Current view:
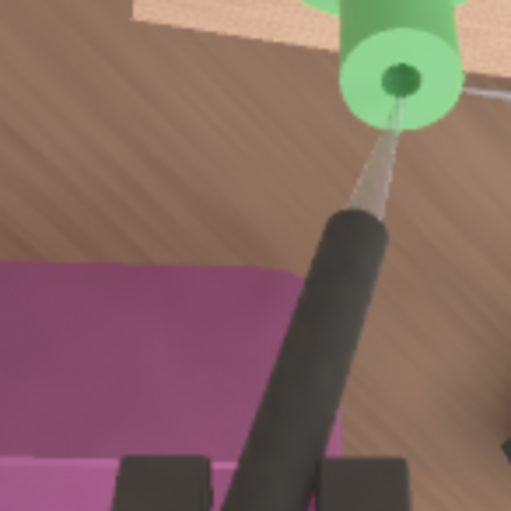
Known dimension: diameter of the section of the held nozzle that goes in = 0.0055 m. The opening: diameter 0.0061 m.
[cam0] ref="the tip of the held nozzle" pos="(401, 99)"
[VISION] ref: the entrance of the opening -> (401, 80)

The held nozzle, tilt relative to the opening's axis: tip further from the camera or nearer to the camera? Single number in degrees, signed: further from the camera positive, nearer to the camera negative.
6
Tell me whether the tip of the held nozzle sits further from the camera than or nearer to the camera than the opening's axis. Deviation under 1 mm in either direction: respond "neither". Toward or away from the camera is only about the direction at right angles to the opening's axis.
further
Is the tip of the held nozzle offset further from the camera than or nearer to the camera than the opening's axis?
further
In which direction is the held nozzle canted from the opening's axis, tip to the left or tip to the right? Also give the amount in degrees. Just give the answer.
right, 12°
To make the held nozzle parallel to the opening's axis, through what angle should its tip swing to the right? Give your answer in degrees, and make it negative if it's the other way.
-12
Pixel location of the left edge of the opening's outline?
(381, 82)
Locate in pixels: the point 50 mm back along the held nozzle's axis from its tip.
(333, 304)
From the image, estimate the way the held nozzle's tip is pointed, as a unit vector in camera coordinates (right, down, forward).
[0.21, -0.55, 0.81]
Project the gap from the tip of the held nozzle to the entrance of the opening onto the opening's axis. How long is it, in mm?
2.5 mm
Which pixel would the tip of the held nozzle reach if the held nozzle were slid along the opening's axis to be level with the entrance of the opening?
(400, 89)
